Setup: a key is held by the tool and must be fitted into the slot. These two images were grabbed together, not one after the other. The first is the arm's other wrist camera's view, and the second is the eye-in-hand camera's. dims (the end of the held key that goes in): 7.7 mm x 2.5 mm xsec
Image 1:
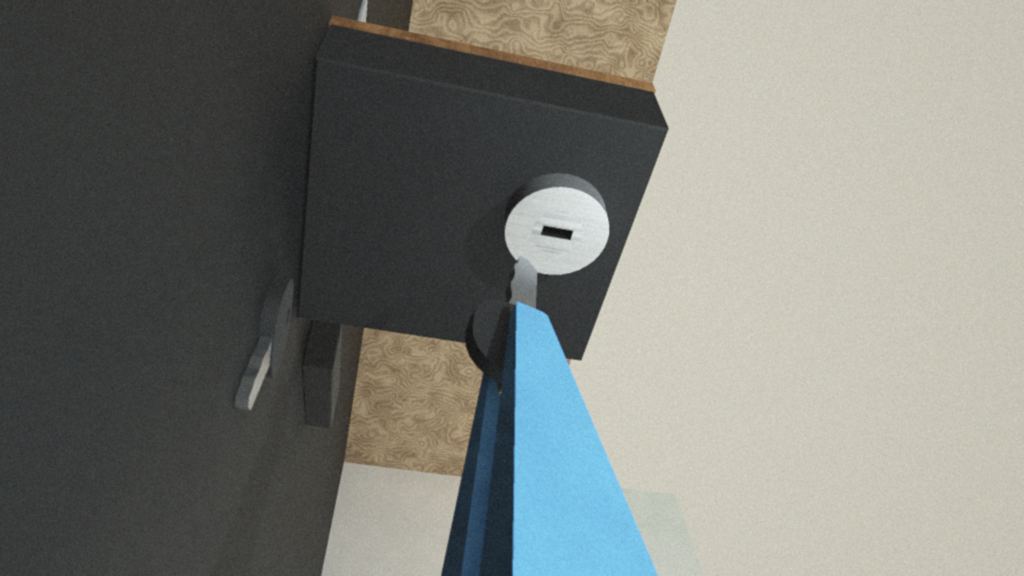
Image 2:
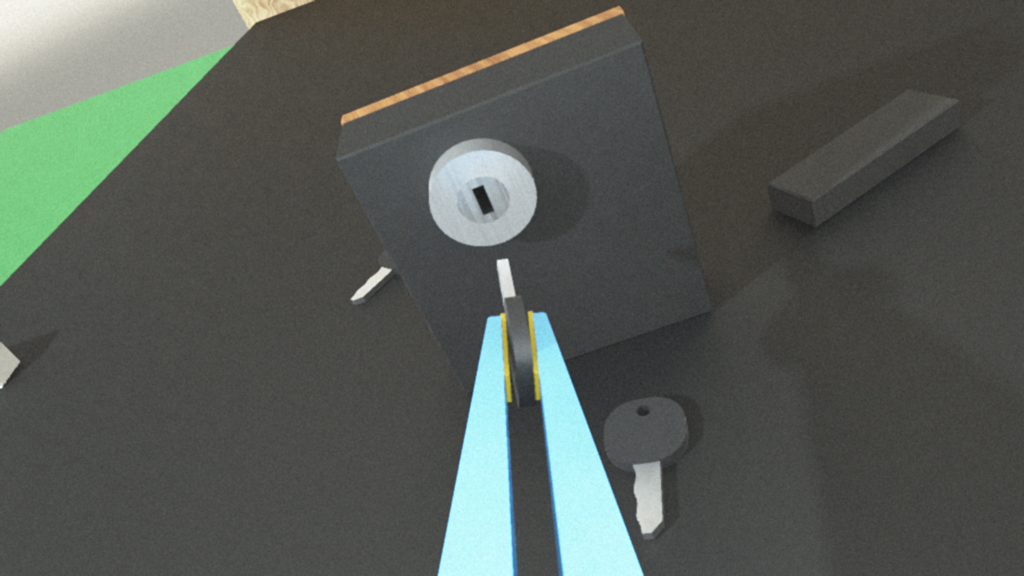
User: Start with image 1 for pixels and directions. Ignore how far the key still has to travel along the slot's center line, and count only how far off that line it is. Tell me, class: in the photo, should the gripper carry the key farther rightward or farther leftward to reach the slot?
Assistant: It should carry it farther rightward.

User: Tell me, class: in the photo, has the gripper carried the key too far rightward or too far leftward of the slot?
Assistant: It has carried it too far leftward.

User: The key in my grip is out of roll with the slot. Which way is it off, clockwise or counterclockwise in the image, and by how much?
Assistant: Clockwise, by 16°.

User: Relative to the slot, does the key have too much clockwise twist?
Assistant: Yes.

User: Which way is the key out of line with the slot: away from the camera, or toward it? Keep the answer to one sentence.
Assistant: It is out of line toward the camera.

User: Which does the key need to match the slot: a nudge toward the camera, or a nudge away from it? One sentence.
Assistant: It needs a nudge away from the camera.

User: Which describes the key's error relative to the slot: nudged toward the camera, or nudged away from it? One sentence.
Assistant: It's nudged toward the camera.

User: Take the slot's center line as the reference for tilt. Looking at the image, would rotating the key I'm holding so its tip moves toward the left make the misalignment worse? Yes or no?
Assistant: No

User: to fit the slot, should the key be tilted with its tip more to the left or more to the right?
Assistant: left
